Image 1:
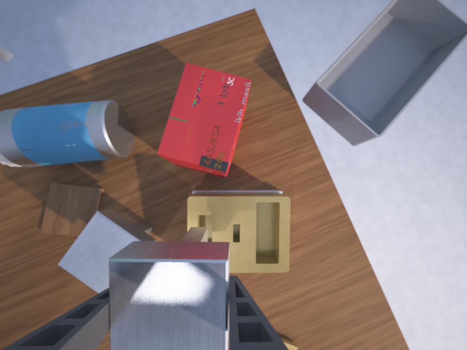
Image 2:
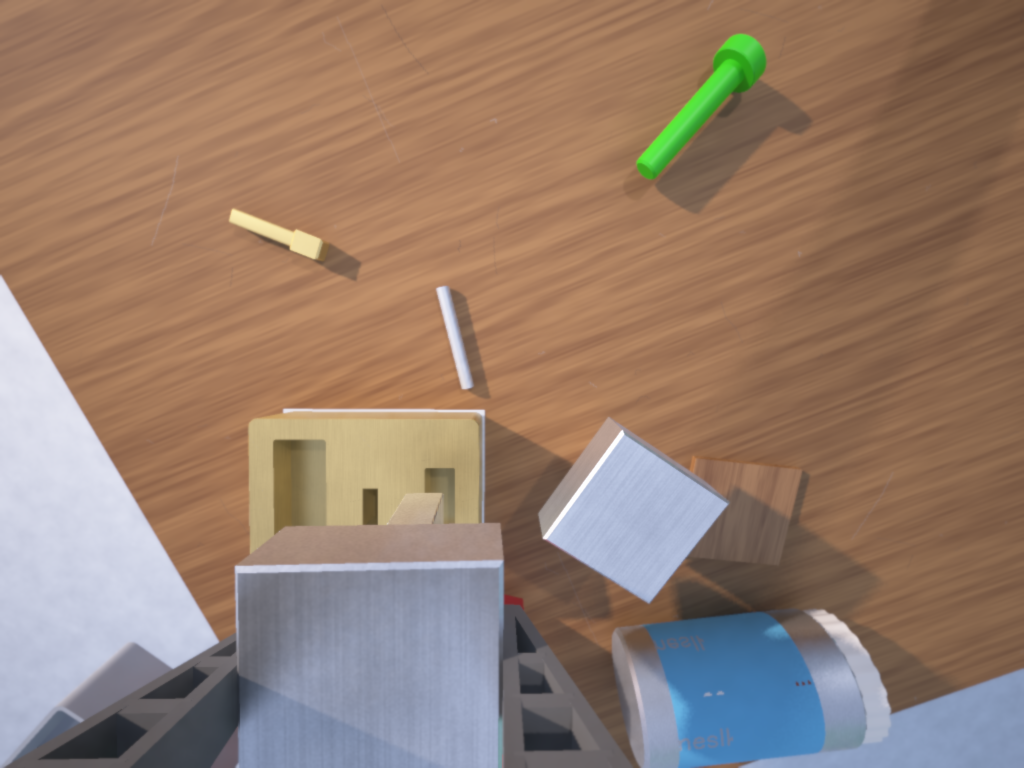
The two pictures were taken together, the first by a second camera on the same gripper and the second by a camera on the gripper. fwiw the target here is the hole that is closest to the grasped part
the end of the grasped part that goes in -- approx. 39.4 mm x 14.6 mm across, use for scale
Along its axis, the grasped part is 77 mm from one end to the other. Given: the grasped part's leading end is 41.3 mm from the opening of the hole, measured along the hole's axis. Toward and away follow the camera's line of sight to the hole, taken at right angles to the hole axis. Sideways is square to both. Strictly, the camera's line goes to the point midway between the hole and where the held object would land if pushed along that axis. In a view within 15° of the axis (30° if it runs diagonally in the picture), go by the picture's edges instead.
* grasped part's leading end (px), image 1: x=199, y=249
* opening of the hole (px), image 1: x=205, y=233
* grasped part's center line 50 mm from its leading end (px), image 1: x=183, y=284
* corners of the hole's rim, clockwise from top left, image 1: x=198, y=215, x=212, y=215, x=211, y=251, x=198, y=251
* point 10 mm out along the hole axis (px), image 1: x=203, y=236
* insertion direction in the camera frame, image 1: [-0.03, -0.03, 1.00]
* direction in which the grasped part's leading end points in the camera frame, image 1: [0.01, -0.03, 1.00]
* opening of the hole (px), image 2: x=439, y=508
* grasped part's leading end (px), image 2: x=424, y=542
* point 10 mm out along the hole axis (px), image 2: x=436, y=515
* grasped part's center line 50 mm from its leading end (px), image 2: x=397, y=619
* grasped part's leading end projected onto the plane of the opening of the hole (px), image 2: x=439, y=508
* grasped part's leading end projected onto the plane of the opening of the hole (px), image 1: x=205, y=233

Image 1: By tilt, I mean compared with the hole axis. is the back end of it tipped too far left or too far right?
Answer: left

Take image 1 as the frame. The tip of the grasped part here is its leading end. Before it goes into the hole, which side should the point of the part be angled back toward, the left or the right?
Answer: It should be angled back toward the left.

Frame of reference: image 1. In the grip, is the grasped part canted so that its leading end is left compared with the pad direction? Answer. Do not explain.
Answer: no
